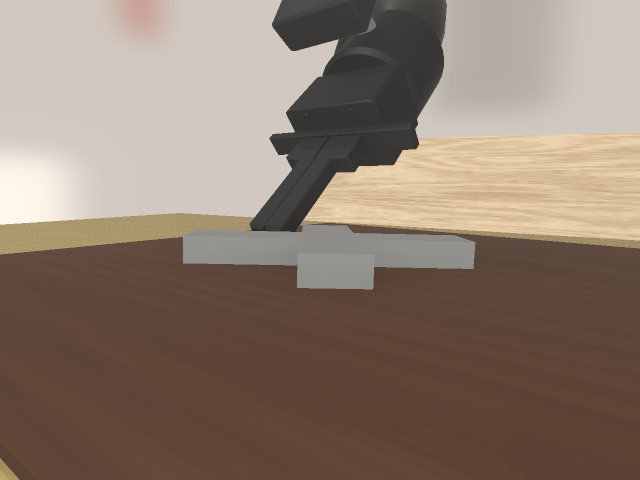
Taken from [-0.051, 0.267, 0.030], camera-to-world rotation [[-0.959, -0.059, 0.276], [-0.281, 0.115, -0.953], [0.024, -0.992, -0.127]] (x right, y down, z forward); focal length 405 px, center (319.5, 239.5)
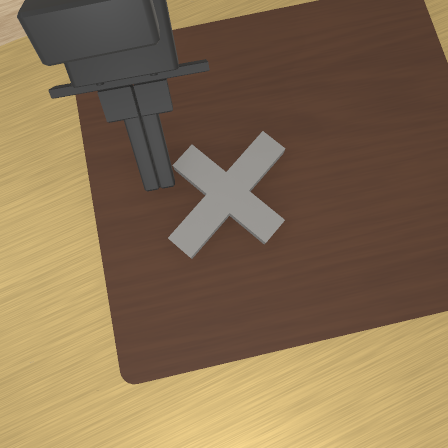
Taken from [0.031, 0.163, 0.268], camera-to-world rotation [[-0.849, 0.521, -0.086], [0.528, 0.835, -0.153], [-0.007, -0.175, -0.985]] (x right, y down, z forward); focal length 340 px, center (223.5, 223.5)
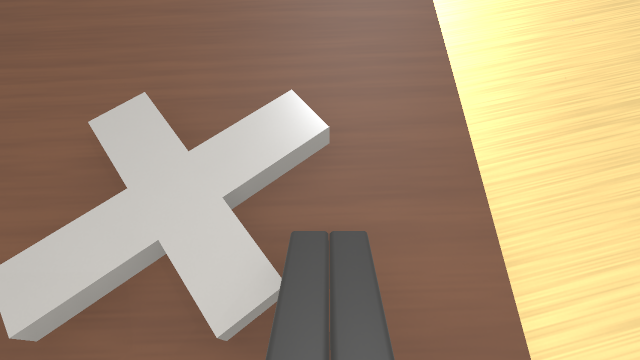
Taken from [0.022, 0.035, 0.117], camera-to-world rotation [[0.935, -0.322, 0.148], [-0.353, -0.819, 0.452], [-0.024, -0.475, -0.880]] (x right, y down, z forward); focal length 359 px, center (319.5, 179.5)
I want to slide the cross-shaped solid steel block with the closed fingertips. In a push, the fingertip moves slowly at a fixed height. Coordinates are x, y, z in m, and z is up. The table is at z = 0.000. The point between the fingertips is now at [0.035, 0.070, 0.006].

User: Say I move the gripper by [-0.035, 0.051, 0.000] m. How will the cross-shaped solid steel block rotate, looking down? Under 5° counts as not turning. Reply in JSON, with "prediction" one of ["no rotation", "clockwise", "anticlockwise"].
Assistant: {"prediction": "anticlockwise"}

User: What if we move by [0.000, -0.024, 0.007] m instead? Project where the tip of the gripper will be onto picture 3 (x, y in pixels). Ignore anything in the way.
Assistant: [360, 311]
